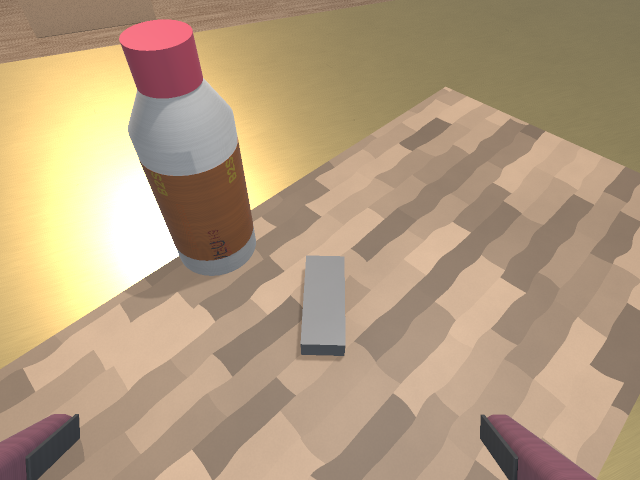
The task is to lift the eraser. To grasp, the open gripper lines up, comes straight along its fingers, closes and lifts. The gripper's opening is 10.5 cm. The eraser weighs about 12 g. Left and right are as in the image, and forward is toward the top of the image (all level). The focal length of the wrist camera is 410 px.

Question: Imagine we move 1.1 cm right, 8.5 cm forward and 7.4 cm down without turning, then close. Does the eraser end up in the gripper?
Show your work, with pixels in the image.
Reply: Open fingertips: (221, 299) and (418, 299)
Their height above the table: 1.3 cm
Way in: clear.
The fingers overlap it by 0.2 cm from their tips.
Width at the pads: 2.1 cm
Once gripped, the pads press on it head-on.
Weight: about 12 g
Center of mass: (324, 302)
The pads can hold that.
Answer: Yes.

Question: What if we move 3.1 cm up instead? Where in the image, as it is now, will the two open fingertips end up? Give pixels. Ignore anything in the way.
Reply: (11, 379) and (526, 380)
